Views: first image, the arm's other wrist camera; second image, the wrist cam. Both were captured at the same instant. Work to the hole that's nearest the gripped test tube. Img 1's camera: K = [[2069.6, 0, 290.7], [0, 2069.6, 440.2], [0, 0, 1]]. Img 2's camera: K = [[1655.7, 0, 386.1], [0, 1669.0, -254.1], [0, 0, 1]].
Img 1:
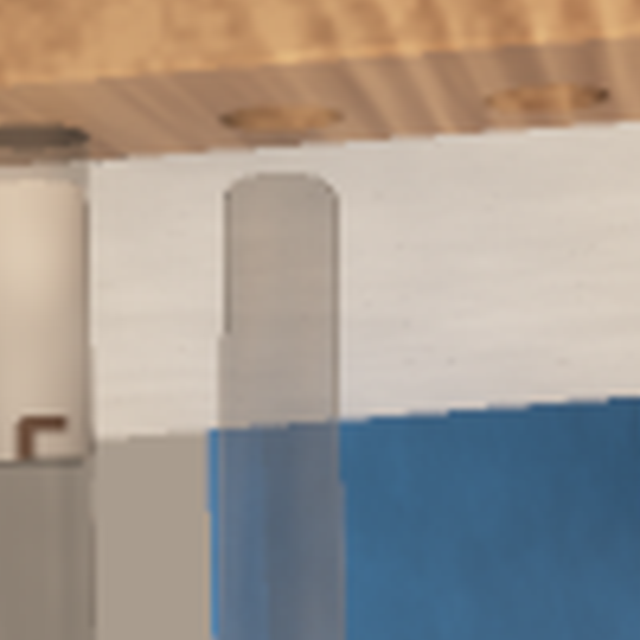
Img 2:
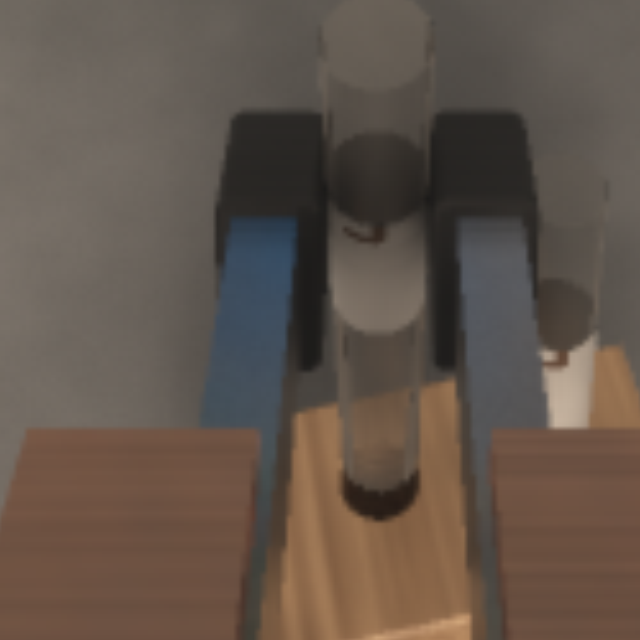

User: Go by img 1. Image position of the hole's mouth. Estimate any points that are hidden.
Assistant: (281, 118)
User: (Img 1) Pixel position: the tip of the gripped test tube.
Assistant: (281, 190)
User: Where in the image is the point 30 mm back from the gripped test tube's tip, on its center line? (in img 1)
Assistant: (280, 537)
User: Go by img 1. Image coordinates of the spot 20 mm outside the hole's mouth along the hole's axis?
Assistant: (288, 352)
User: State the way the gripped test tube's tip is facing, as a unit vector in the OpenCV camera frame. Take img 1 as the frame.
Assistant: [0.00, -0.97, 0.24]
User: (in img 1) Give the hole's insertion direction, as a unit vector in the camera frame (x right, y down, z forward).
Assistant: [-0.03, -1.00, 0.06]
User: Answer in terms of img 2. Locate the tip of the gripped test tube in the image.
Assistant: (379, 454)
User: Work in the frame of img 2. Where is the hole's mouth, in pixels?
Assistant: (379, 480)
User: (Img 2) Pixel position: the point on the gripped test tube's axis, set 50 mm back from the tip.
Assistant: (378, 276)
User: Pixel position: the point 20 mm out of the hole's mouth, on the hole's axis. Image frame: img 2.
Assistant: (374, 392)
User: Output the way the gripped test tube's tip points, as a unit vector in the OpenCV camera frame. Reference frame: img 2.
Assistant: [0.00, 0.68, 0.73]
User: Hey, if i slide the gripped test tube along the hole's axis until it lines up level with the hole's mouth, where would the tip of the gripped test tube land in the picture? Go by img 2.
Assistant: (381, 480)
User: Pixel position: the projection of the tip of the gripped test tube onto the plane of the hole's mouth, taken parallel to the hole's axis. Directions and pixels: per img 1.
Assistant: (279, 118)
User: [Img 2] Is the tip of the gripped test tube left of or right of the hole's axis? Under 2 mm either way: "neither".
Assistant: neither
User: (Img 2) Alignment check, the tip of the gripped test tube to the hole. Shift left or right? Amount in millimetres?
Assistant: left, 0.2 mm
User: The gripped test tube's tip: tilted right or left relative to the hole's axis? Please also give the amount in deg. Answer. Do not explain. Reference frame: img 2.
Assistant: left, 1.0°
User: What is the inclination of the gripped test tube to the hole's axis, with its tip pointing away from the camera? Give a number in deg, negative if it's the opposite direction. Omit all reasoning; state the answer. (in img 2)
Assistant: 10.1
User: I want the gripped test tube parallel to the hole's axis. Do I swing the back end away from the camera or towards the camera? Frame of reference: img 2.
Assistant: away
